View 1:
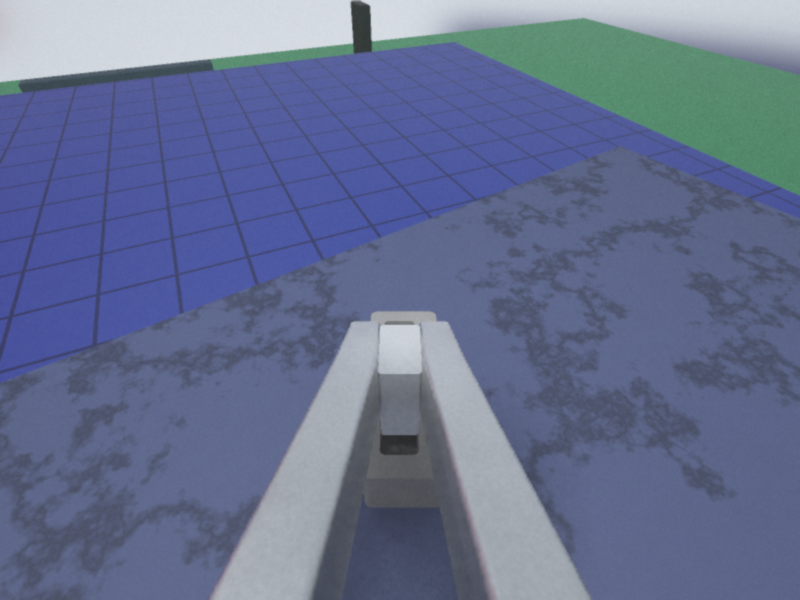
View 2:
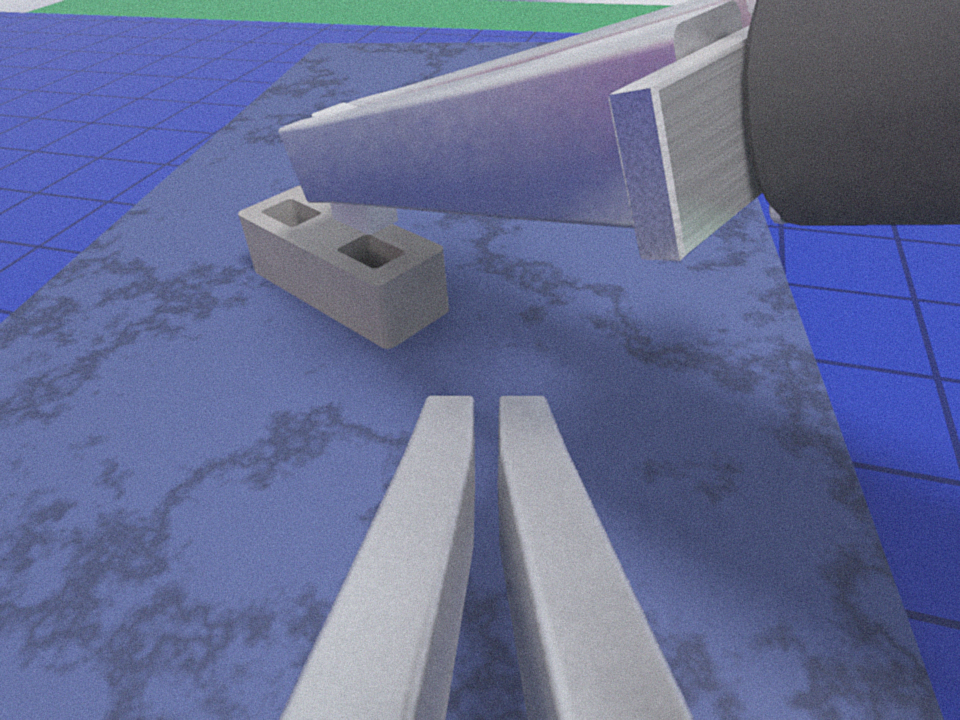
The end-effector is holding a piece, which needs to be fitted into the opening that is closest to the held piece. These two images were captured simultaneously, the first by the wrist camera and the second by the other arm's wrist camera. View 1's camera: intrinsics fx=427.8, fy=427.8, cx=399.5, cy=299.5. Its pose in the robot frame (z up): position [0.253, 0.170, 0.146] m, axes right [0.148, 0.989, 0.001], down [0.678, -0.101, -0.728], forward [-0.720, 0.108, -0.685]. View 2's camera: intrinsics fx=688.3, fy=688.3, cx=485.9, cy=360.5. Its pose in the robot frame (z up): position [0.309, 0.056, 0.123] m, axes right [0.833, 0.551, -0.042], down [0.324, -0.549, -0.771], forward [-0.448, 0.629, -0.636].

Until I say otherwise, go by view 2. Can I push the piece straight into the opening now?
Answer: Yes. It's lined up and straight, so slide it straight in.
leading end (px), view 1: [400, 410]
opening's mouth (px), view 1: [399, 428]
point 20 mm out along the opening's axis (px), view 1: [399, 392]
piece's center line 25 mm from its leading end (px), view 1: [400, 358]
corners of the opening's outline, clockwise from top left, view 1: [381, 404], [417, 404], [419, 454], [379, 454]
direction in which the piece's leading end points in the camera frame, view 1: [0.00, 0.73, 0.68]
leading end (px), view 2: [365, 219]
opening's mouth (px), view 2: [370, 250]
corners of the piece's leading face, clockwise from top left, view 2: [331, 217], [361, 203], [399, 220], [369, 235]
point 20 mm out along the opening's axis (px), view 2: [359, 186]
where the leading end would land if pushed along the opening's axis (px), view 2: [370, 250]
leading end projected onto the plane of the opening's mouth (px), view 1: [399, 427]
